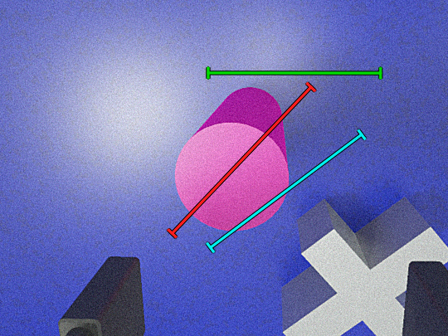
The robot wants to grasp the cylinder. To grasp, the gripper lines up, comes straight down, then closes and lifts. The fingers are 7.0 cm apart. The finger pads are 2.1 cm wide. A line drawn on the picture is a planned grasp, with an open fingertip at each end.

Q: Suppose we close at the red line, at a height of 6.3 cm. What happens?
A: It's held firmly, and lifts cleanly.
